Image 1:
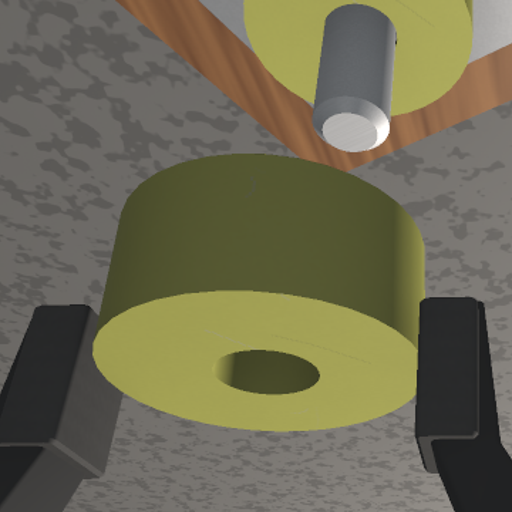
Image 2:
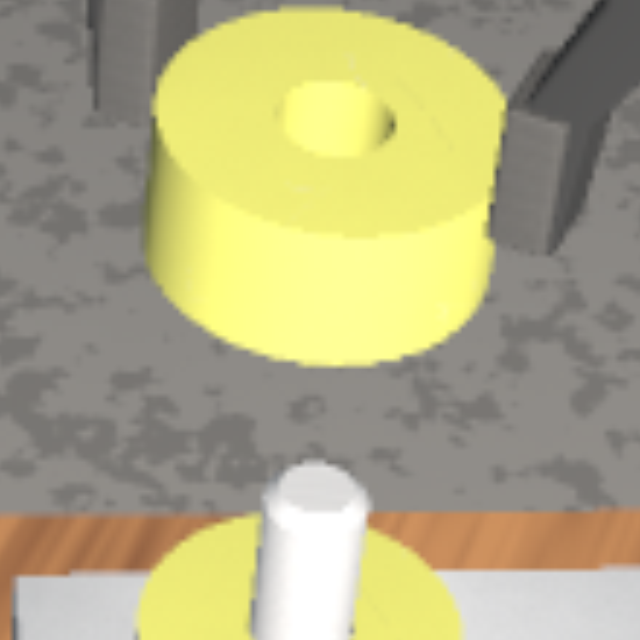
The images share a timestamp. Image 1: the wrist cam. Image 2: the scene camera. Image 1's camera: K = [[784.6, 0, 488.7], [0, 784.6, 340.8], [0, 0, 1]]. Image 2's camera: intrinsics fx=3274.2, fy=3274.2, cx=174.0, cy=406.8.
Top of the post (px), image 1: (350, 133)
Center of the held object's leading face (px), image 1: (278, 250)
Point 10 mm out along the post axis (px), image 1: (345, 176)
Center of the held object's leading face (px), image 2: (316, 246)
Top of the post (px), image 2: (317, 488)
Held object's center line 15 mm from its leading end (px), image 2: (330, 154)
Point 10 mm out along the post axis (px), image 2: (324, 432)
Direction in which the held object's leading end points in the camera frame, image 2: [-0.09, 0.72, 0.69]
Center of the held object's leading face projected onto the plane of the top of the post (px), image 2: (294, 432)
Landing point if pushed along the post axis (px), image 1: (301, 98)

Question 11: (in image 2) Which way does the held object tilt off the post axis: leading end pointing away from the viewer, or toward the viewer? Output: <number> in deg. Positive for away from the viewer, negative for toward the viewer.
+1.5

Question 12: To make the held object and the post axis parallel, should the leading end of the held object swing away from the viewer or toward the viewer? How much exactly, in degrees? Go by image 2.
Toward, 1.5 deg

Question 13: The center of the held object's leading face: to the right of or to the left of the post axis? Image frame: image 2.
Left

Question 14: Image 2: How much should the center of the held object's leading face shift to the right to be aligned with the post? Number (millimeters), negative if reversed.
+4

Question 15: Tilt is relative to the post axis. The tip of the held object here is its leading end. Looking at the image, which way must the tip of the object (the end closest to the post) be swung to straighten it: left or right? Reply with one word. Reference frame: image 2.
right

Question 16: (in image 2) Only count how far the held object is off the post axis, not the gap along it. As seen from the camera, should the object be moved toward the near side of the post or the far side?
near

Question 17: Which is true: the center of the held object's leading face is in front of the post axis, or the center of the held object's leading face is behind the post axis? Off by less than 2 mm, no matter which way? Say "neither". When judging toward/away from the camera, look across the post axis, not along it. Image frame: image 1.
In front

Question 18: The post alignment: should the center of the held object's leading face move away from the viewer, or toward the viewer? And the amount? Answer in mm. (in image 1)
Away, 6 mm
